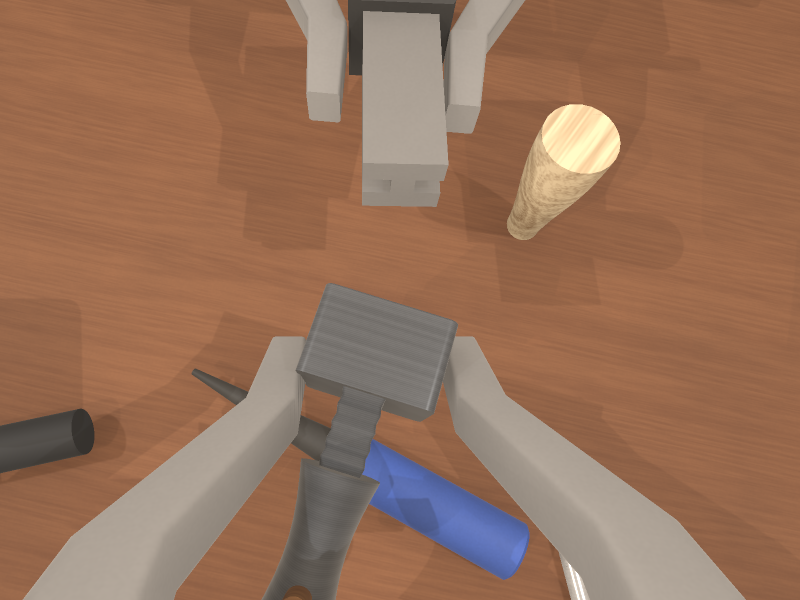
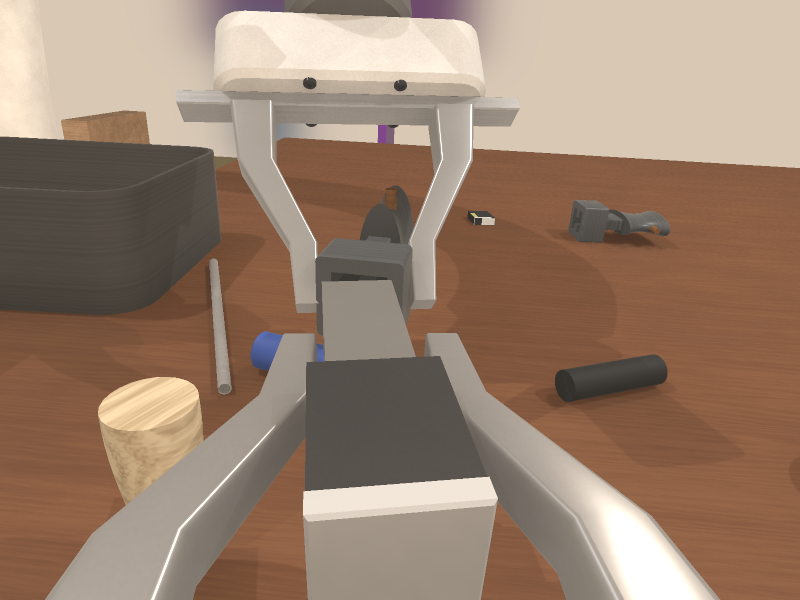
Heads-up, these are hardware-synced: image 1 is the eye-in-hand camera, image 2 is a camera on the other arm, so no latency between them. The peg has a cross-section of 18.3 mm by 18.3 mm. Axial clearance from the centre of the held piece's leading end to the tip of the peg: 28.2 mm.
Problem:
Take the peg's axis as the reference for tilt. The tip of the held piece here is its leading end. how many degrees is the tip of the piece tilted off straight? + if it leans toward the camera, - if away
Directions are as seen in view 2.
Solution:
+6°
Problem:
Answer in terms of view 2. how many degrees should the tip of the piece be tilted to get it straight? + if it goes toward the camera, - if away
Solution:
-6°
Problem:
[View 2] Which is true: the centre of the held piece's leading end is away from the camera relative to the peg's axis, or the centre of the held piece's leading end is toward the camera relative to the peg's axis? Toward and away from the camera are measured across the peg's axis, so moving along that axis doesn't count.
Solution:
away
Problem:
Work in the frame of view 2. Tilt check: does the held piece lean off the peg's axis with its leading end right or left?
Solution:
left
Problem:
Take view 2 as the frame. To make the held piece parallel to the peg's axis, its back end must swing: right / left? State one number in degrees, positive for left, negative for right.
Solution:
17
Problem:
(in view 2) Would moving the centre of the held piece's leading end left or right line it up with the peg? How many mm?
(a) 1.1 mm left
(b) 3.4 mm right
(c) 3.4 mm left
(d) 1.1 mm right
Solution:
a
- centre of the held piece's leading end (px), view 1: [389, 318]
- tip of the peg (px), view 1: [402, 186]
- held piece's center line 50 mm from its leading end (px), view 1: [318, 543]
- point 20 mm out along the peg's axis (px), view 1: [404, 266]
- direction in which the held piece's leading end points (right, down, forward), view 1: [0.29, -0.91, 0.29]
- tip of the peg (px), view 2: [356, 311]
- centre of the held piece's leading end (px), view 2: [358, 301]
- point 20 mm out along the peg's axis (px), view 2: [351, 280]
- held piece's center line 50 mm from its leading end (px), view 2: [386, 252]
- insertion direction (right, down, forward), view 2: [0.14, 0.45, -0.88]
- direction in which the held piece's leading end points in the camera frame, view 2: [-0.17, 0.39, -0.90]
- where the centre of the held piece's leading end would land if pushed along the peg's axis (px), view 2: [366, 347]
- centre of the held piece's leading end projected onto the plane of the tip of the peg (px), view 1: [387, 210]
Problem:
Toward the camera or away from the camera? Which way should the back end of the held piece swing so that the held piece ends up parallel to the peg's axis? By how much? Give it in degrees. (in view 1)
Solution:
toward, 2 degrees
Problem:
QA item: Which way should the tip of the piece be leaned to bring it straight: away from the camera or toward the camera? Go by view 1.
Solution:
The tip should be leaned 2° away from the camera.
